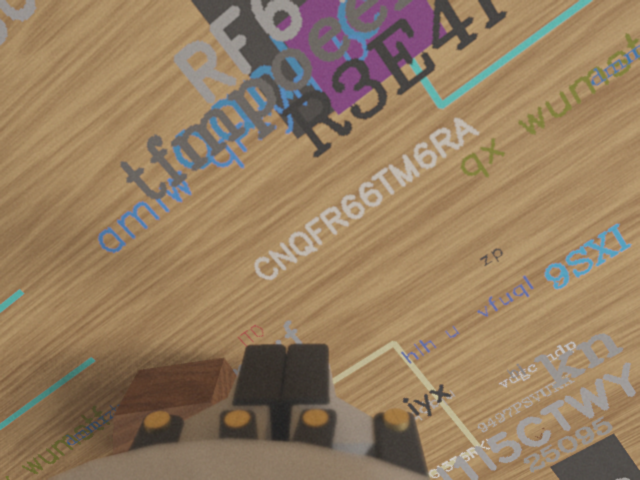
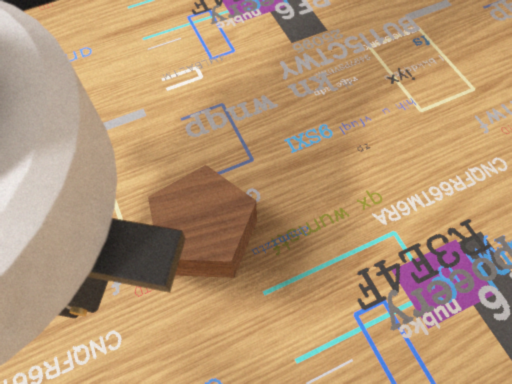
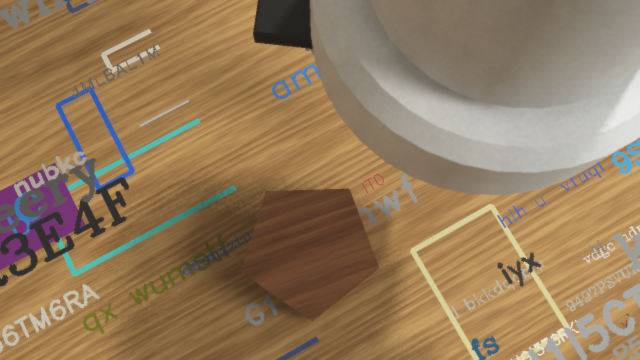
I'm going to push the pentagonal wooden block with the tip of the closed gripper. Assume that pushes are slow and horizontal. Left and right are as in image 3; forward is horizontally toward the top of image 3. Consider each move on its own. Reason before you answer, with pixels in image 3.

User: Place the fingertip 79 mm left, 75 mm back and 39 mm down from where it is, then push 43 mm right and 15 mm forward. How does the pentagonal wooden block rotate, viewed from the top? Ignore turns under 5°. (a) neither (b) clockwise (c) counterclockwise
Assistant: Center of mass: (309, 250)
Path: (207, 344) to (323, 301)
Looking along the push, its line passes 19 mm right of the center of mass.
Pushing on the right turns it counterclockwise.
Answer: c

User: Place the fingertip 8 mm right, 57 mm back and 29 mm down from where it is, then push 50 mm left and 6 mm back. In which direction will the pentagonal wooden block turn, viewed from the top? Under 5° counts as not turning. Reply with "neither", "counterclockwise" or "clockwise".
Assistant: Center of mass: (309, 250)
Path: (449, 293) to (309, 310)
Looking along the push, its line passes 21 mm left of the center of mass.
Pushing on the left turns it clockwise.
Answer: clockwise

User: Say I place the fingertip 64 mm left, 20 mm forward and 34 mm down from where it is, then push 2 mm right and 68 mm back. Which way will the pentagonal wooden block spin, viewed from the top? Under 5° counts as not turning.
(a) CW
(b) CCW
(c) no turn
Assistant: Center of mass: (309, 250)
Path: (253, 95) to (255, 272)
Looking along the push, its line passes 20 mm right of the center of mass.
Pushing on the right turns it counterclockwise.
Answer: b

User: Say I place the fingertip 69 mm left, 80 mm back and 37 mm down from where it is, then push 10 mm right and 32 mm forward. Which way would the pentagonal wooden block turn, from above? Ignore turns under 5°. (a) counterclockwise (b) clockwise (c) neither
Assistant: Center of mass: (309, 250)
Path: (234, 359) to (264, 271)
Looking along the push, its line passes 14 mm left of the center of mass.
Pushing on the left turns it clockwise.
Answer: b

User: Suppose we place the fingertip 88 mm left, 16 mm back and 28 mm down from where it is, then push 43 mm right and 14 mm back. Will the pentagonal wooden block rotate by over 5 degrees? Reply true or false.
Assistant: Center of mass: (309, 250)
Path: (185, 182) to (301, 218)
Looking along the push, its line passes 10 mm left of the center of mass.
Pushing on the left turns it clockwise.
Answer: true

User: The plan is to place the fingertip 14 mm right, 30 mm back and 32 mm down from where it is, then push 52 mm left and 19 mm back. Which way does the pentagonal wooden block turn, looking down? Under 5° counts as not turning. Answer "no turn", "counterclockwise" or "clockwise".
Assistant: Center of mass: (309, 250)
Path: (459, 220) to (320, 271)
Looking along the push, its line passes 8 mm left of the center of mass.
Pushing on the left turns it clockwise.
Answer: clockwise
